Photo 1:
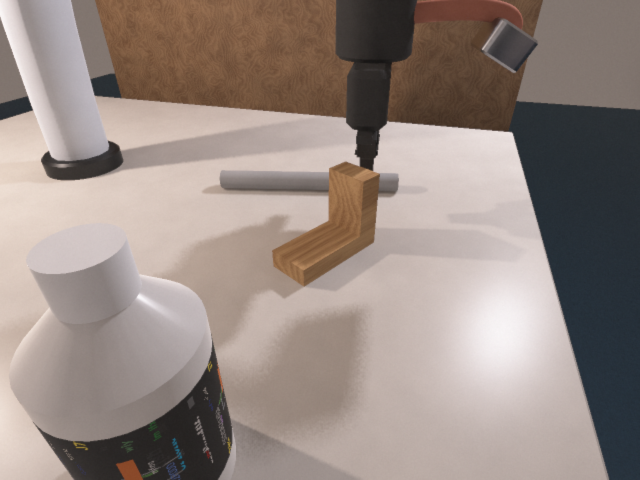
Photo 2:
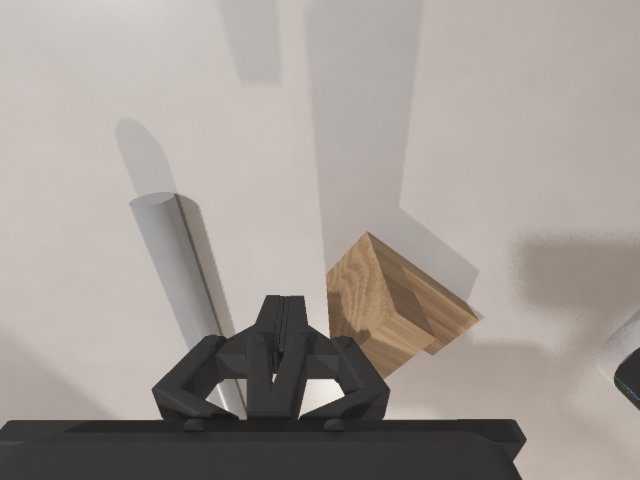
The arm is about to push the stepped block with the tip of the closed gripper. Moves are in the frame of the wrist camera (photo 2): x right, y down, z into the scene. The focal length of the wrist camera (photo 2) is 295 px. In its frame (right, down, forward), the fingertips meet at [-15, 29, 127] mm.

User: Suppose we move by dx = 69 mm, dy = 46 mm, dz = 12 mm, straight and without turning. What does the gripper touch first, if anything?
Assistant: The stepped block
